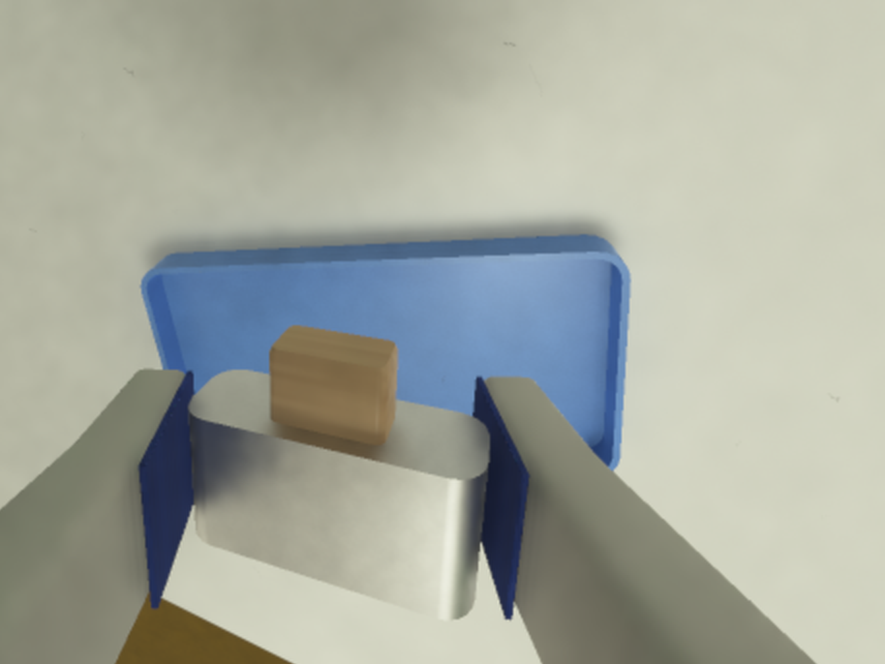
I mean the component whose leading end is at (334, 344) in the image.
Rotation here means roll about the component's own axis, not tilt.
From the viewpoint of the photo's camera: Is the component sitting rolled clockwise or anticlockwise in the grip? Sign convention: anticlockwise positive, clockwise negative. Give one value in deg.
-18

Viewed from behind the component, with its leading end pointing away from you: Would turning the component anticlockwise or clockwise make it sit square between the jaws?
Clockwise
